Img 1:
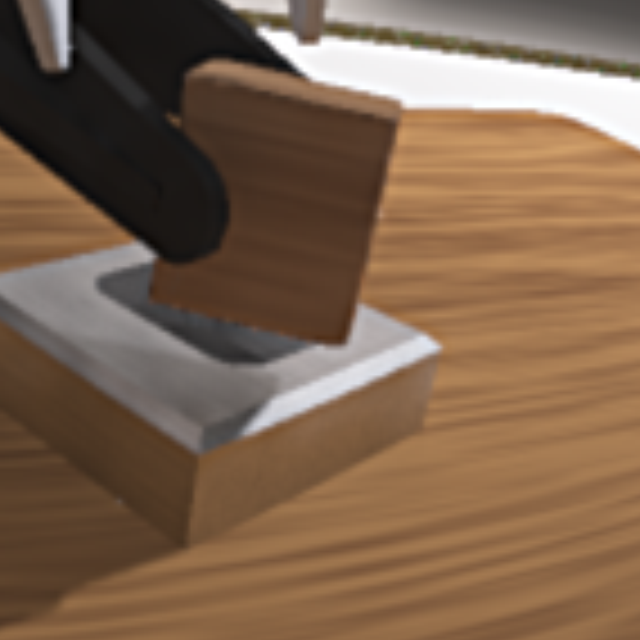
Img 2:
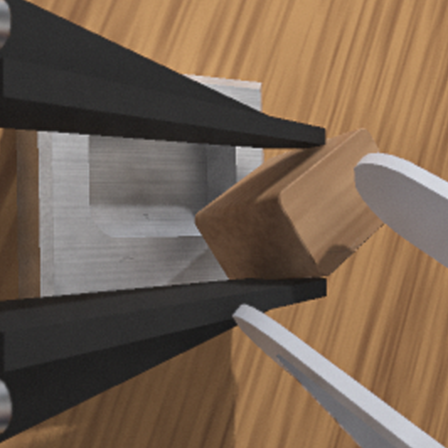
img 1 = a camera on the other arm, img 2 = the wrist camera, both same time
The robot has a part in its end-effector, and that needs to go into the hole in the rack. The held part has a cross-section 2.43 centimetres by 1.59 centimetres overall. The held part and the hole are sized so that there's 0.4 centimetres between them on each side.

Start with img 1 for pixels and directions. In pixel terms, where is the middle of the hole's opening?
[216, 305]
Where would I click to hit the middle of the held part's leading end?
[256, 304]
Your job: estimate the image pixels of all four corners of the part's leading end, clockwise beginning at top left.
[178, 262], [359, 307], [345, 352], [143, 300]
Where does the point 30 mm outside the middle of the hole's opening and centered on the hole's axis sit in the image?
[243, 94]
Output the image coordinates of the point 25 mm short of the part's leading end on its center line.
[296, 104]
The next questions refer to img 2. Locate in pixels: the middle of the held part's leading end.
[254, 219]
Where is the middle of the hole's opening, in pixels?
[167, 175]
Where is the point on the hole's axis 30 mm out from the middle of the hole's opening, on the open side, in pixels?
[253, 158]
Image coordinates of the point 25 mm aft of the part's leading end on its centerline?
[338, 200]
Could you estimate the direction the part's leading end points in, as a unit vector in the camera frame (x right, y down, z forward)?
[-0.54, 0.14, 0.83]
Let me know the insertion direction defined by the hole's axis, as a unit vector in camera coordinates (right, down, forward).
[-0.54, 0.06, 0.84]
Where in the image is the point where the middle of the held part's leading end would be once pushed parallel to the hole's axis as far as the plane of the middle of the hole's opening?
[232, 220]
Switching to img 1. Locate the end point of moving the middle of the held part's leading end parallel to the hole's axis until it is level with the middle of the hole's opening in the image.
[247, 364]
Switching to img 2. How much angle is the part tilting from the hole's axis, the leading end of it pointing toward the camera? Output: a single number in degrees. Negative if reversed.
1
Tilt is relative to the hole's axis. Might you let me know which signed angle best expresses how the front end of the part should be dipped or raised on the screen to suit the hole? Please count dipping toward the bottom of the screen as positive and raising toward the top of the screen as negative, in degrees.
-5°
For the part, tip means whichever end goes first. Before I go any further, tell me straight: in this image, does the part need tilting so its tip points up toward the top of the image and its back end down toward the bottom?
Yes
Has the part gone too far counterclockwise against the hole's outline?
Yes
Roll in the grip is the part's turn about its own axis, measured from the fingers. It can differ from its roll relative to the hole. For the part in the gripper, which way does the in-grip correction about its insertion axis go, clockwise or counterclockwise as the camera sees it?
clockwise
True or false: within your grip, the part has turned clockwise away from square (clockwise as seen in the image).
False
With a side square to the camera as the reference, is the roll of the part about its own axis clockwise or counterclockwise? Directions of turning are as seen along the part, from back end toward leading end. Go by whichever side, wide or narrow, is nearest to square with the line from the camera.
Counterclockwise
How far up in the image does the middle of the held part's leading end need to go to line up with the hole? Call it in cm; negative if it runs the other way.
1.07
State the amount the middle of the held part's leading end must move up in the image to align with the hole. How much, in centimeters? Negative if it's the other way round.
1.07
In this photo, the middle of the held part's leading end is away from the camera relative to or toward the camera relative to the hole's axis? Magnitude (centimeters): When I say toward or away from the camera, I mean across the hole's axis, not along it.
Away, 1.36 cm
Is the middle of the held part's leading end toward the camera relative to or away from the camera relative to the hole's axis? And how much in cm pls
Away, 1.36 cm
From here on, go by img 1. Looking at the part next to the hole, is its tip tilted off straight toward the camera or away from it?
Its tip is tilted off toward the camera.
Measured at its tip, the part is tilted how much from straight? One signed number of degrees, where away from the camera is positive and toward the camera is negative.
-3°
